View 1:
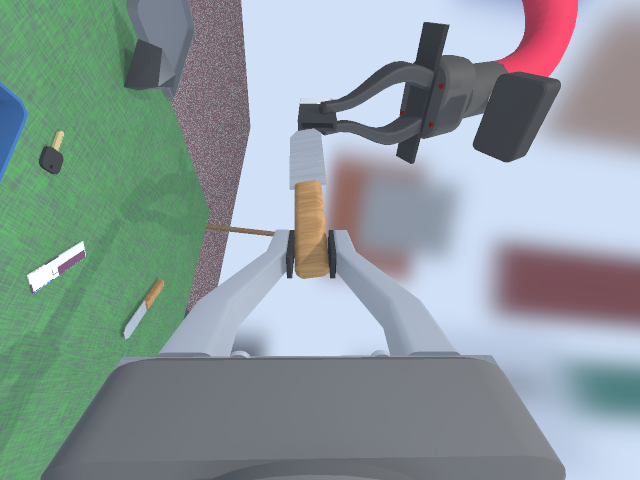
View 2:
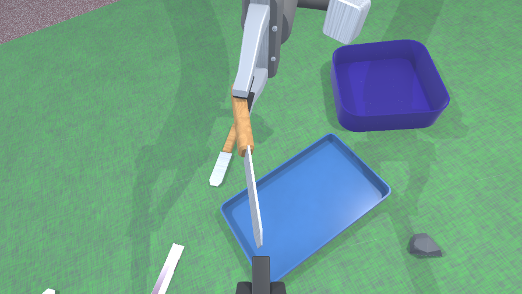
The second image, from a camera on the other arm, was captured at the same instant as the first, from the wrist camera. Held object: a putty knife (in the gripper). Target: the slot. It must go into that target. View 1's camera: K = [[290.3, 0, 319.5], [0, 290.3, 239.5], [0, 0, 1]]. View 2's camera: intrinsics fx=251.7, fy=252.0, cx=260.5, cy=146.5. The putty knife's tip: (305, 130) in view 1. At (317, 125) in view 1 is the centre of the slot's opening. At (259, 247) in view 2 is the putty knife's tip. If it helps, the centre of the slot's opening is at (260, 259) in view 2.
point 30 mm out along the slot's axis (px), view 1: (317, 141)
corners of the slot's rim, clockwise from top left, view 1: (301, 122), (333, 123), (333, 128), (301, 127)
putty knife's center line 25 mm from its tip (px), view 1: (306, 149)
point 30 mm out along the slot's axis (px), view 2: (260, 207)
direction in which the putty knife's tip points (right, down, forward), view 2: [0.15, 0.87, -0.47]
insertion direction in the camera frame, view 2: [0.00, 0.86, -0.52]
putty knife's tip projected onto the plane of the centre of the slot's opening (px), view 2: (259, 261)
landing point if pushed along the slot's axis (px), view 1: (305, 126)
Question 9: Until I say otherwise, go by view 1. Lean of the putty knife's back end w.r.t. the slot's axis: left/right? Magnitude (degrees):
3 deg right
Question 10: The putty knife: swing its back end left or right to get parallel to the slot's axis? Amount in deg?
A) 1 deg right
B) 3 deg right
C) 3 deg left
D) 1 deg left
C
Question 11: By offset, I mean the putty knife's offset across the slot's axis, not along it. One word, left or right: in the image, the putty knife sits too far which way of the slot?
left
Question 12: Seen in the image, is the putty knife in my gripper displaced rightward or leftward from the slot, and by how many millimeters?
Leftward, 9 mm
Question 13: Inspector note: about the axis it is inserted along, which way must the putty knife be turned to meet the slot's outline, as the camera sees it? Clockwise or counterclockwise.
clockwise
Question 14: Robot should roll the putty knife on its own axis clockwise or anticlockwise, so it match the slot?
clockwise
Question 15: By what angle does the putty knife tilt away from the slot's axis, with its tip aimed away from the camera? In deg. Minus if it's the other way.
-9
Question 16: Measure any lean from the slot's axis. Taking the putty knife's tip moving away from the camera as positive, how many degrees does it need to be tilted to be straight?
9°
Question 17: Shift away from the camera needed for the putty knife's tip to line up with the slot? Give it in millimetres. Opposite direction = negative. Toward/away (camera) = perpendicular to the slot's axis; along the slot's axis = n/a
-1
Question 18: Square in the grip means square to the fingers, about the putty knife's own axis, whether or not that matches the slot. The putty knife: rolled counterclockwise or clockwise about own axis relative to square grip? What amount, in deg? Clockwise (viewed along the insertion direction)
10 deg counterclockwise
